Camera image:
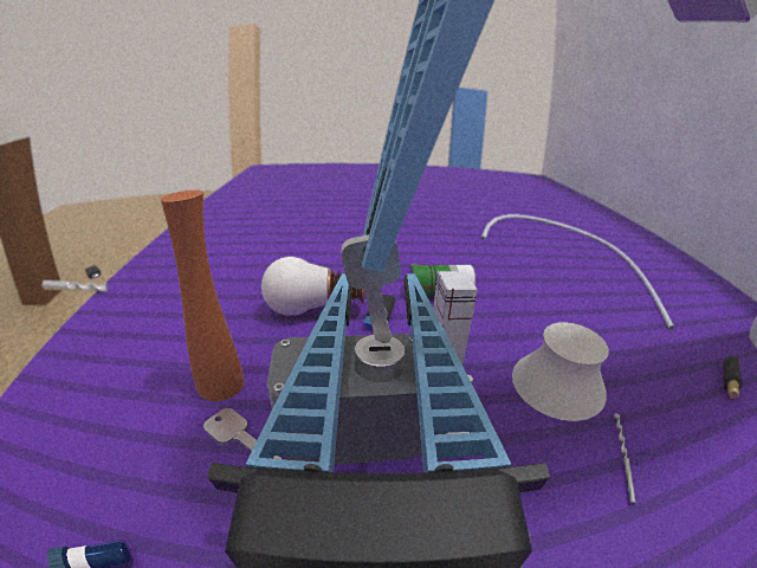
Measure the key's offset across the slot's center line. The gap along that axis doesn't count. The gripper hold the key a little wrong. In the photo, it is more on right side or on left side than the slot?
Right side
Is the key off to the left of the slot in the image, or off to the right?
It's off to the right.
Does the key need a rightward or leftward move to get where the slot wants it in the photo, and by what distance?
Leftward, 2.3 mm
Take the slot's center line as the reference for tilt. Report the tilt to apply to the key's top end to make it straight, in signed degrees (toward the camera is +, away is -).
-10°
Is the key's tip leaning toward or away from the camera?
It's leaning away from the camera.
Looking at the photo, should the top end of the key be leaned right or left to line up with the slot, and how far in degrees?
Right, 10°
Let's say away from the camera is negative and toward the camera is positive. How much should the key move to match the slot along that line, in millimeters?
+3.2 mm
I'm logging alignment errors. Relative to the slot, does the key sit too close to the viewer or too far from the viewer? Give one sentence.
It sits too far from the viewer.
